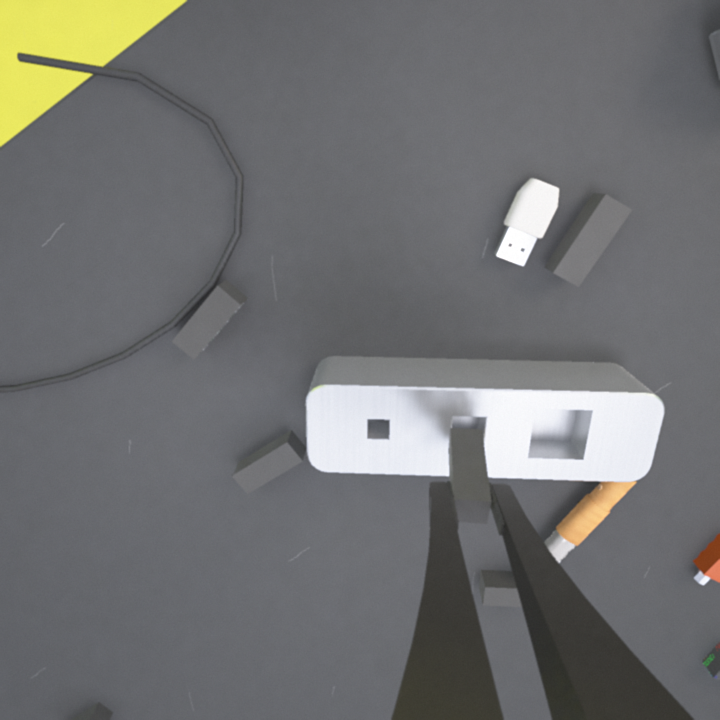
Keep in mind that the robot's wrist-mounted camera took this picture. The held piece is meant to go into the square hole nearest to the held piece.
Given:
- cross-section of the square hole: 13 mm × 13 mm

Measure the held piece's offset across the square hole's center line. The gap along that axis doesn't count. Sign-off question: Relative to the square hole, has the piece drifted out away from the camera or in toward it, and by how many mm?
In toward the camera, 0.9 mm

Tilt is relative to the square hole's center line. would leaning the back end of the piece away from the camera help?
no

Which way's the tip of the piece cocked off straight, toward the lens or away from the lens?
Toward

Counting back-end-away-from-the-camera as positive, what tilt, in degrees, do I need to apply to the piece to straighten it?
-14 degrees

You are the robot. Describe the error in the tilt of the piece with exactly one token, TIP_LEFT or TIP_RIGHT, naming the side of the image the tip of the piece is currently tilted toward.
TIP_RIGHT

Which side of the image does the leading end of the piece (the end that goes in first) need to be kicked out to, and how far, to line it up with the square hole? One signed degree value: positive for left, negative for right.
9°

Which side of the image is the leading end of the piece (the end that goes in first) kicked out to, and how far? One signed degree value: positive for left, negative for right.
-9°

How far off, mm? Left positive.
2.2 mm

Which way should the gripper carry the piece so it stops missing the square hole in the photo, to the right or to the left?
It should carry it to the right.

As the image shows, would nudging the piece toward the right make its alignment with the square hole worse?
No
